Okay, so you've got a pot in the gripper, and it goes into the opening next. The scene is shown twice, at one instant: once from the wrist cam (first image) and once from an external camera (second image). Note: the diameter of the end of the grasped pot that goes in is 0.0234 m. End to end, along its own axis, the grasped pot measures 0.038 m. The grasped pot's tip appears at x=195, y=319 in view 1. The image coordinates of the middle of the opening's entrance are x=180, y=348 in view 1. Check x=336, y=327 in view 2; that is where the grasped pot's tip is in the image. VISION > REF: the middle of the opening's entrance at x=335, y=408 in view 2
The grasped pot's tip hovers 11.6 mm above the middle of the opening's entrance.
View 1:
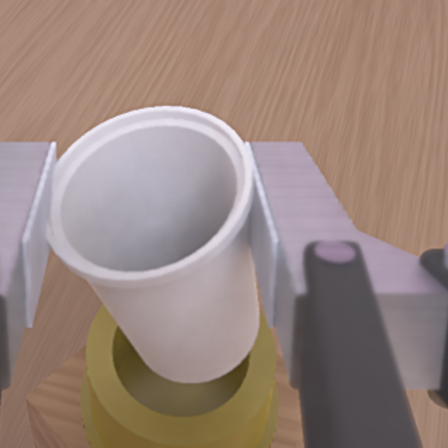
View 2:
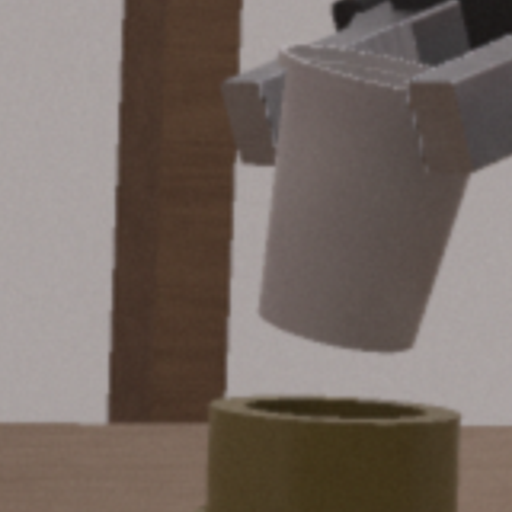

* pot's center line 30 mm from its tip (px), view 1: x=156, y=217
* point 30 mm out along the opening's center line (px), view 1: x=184, y=249
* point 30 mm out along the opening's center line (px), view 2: x=345, y=201
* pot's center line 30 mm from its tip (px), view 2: x=380, y=128
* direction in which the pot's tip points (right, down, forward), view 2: [-0.21, 0.95, 0.23]
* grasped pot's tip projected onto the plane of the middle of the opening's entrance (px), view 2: x=332, y=406
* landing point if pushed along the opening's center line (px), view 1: x=193, y=354
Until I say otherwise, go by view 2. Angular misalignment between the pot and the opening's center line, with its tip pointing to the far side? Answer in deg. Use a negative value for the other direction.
10
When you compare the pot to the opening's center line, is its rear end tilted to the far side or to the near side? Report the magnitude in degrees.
near side, 10 degrees
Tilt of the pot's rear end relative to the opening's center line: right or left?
right
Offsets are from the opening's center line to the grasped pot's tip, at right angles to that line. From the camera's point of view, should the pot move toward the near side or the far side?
Toward the near side.
